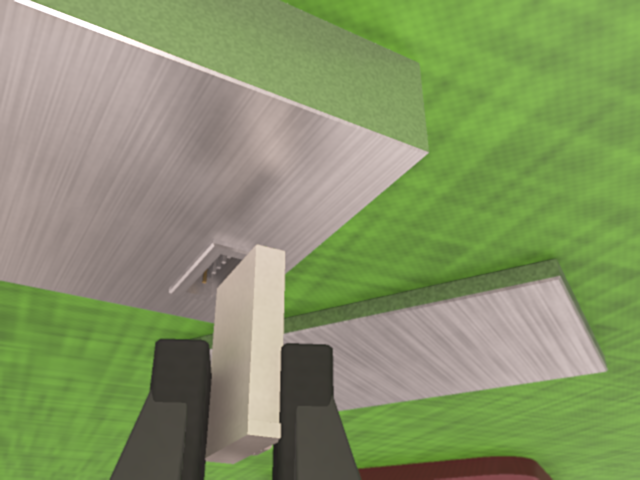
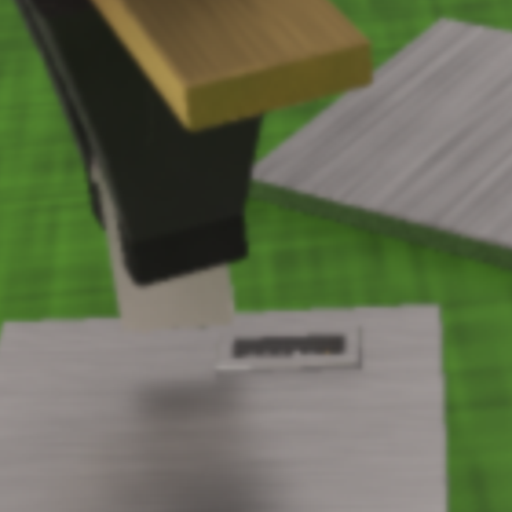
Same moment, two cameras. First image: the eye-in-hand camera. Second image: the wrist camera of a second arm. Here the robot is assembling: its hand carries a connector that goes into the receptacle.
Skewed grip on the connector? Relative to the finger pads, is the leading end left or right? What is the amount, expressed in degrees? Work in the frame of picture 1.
0 degrees
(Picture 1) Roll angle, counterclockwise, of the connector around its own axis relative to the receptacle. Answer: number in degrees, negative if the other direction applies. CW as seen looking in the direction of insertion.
3
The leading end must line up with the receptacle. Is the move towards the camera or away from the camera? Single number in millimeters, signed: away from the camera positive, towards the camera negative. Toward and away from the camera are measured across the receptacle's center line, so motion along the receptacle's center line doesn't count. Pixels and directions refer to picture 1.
16
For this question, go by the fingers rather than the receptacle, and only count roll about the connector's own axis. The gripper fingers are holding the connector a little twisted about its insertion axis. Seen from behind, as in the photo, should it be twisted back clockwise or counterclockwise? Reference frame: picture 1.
Counterclockwise
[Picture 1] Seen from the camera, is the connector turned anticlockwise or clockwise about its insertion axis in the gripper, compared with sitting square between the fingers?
Clockwise
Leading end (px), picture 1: (249, 269)
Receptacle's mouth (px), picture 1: (215, 277)
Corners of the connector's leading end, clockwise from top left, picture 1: (256, 243), (285, 250), (243, 292), (217, 287)
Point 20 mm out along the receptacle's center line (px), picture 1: (207, 377)
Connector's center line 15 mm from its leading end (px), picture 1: (245, 353)
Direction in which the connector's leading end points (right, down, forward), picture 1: [0.00, -0.87, 0.49]
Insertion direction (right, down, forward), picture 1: [0.00, -0.87, 0.49]
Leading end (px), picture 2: (178, 320)
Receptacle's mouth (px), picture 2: (288, 345)
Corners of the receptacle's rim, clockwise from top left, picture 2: (233, 338), (345, 334), (344, 353), (231, 357)
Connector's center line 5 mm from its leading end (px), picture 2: (175, 294)
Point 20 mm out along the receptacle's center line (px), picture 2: (279, 241)
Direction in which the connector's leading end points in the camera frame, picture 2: [0.10, 0.76, 0.64]
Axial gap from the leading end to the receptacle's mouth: 6 mm
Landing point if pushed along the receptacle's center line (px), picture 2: (183, 351)
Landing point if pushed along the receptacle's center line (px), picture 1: (251, 237)
